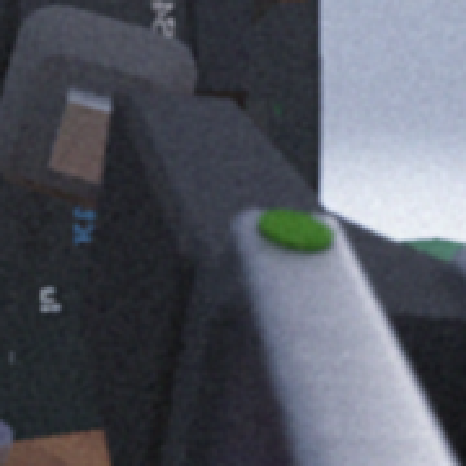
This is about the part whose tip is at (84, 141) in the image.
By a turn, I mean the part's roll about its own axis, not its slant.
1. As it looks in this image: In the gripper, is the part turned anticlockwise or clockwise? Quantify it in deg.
16.9° clockwise
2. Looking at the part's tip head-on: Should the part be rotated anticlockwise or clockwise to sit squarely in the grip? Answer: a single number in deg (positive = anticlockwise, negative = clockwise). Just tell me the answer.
16.9
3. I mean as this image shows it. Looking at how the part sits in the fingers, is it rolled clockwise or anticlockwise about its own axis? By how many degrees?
16.9° clockwise
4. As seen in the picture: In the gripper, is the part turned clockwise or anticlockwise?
Clockwise
